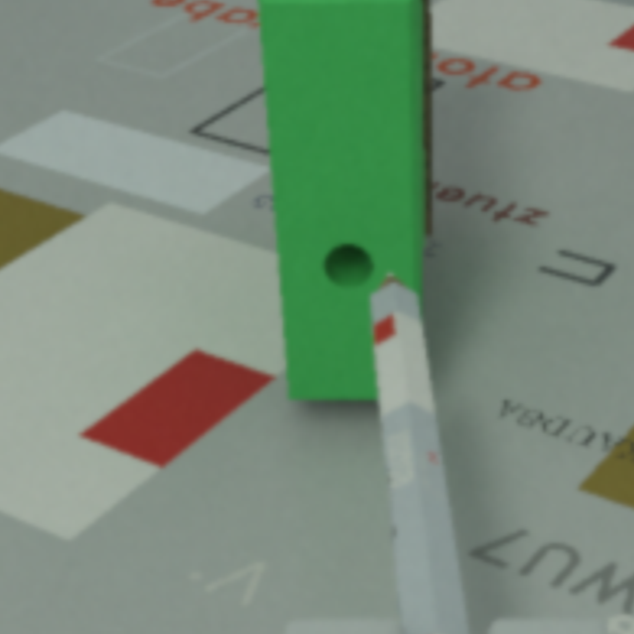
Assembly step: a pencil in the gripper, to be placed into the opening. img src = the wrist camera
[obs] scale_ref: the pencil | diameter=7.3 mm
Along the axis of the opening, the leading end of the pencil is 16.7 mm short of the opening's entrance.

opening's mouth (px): (348, 266)
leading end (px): (390, 275)
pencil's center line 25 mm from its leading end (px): (399, 351)
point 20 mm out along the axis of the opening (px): (342, 333)
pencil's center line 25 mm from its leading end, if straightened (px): (385, 369)
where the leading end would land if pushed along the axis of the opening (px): (393, 221)
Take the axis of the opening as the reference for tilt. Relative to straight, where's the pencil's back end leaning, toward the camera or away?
It's leaning toward the camera.
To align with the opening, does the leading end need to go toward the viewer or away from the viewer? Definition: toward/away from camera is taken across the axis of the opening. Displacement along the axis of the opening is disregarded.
away
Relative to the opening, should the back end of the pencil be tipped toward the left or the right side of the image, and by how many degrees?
Toward the left side, 3.8 degrees
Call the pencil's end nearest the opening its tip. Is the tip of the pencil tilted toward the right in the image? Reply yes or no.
no
